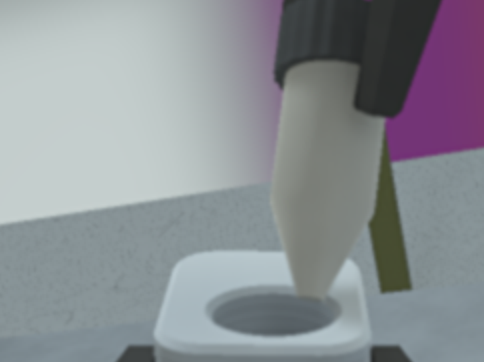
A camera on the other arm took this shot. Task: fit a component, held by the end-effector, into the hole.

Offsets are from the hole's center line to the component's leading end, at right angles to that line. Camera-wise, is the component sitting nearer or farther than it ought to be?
farther

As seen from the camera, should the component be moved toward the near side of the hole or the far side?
near

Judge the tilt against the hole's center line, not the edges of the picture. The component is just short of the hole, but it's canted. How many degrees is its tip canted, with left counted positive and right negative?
+6°

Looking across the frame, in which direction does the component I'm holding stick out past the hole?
To the right.

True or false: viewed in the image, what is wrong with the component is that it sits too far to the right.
True

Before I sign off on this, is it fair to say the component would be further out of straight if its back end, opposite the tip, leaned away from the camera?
Yes

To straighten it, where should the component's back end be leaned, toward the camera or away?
It should be leaned toward the camera.

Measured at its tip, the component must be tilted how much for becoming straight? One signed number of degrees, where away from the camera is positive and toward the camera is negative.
+33°
